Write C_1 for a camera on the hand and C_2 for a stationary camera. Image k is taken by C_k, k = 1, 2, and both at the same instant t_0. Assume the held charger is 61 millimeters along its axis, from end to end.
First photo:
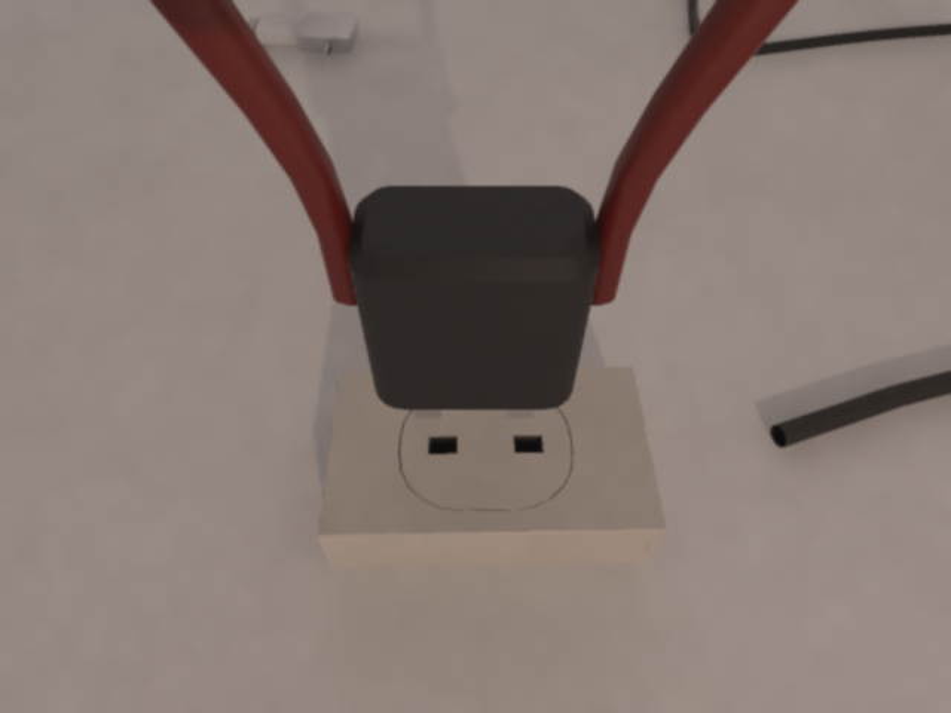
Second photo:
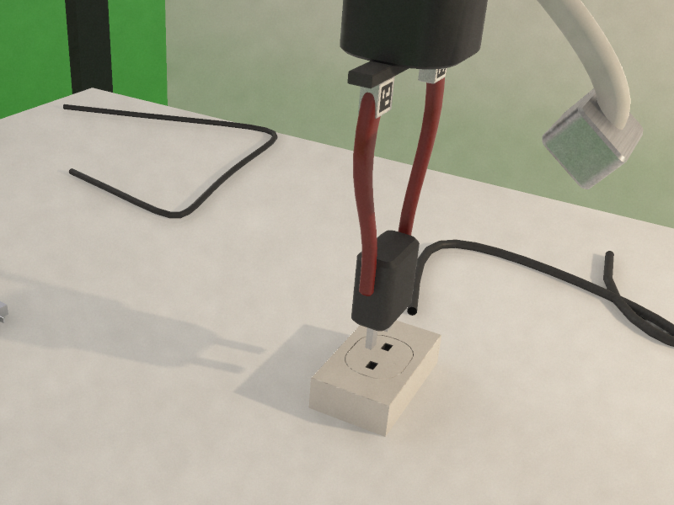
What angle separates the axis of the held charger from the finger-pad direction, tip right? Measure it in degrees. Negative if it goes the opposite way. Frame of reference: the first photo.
0
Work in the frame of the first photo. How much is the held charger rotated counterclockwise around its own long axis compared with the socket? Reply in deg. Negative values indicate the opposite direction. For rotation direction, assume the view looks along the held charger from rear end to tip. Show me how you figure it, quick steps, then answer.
Across its tip, its midline runs from (415, 412) to (532, 412)
Matched to the socket, that would run from (415, 413) to (532, 411)
So it's rolled about 1° clockwise
Answer: -1
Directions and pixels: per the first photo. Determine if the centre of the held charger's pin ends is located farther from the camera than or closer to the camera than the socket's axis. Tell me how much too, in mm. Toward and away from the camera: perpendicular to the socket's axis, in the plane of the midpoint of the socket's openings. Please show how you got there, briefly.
The first photo: tip at (474, 412), socket at (485, 444)
The second photo: tip at (378, 337), socket at (379, 355)
Let g be the gap along the axis, d the offset away from the first photo's camera, and s the offset to the right in the first photo
s ≈ -3.0 mm
In the first photo it looks 7.6 mm out along the axis: 0.49 g + 0.87 d + 0.02 s = 7.6
In the second photo it looks 10.4 mm out along the axis: 0.82 g + 0.21 d + 0.53 s = 10.4
Solving: g = 14.5 mm, d = 0.7 mm
Answer: 0.7 mm farther
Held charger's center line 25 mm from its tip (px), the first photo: (474, 349)
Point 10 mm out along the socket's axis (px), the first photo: (486, 424)
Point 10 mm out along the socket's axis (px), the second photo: (381, 341)
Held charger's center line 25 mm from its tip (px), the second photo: (382, 300)
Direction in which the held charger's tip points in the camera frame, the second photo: [-0.07, 0.88, 0.47]
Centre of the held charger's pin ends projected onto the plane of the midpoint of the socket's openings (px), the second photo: (376, 358)
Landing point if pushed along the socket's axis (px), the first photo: (474, 442)
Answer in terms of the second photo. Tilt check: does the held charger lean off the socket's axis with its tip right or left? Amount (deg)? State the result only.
0°
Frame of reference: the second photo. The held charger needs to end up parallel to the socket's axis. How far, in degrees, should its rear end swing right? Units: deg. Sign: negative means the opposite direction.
0
